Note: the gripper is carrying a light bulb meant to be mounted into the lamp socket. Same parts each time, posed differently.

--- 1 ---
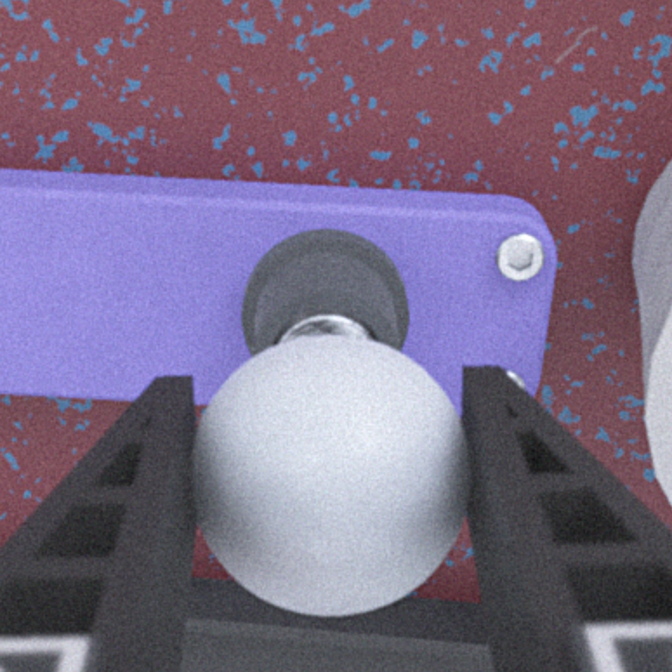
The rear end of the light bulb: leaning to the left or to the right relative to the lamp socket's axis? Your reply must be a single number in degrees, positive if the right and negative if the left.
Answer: 0

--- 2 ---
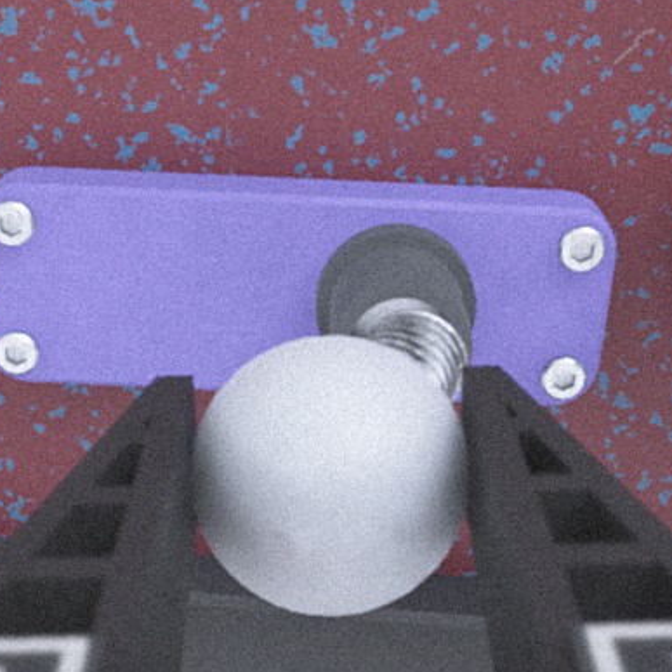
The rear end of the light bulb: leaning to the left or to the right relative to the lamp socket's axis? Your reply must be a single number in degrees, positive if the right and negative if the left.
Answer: -21

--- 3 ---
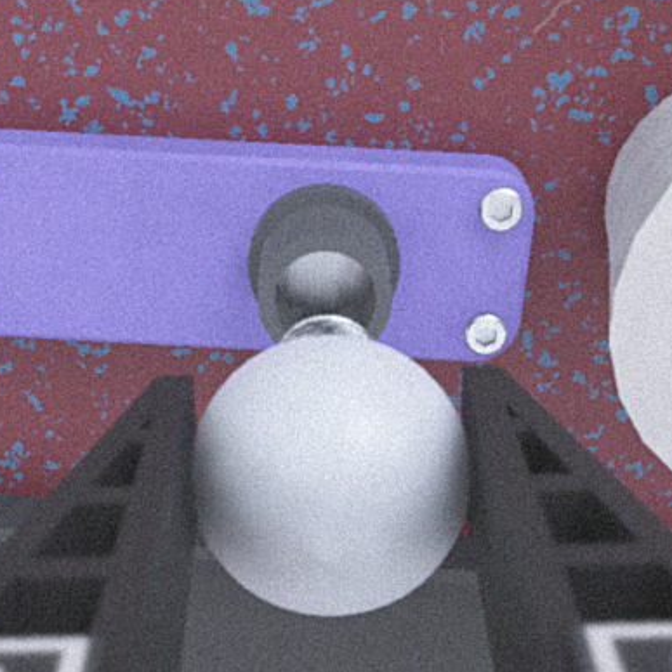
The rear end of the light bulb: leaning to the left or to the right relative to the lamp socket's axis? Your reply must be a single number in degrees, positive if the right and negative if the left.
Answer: 0
